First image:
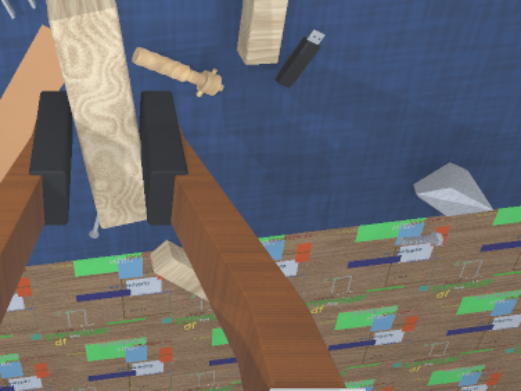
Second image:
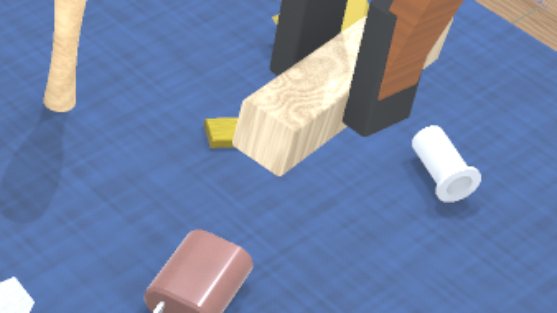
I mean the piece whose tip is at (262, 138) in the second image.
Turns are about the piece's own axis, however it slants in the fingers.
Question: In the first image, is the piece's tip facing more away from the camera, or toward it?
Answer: away
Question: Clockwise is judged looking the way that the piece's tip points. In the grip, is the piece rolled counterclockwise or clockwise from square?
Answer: counterclockwise
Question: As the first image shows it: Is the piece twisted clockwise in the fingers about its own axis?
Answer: no
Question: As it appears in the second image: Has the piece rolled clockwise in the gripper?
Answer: yes
